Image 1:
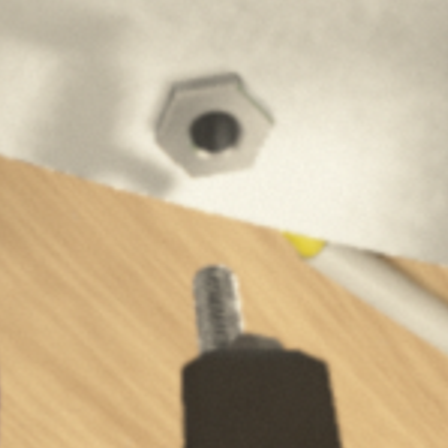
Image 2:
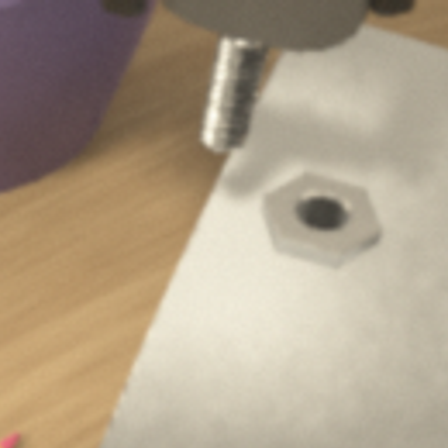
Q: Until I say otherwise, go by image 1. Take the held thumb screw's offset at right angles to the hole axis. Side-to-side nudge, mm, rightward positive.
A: 2.1 mm

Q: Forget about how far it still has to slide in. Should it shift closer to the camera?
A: Yes

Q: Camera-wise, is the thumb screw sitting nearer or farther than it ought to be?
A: farther
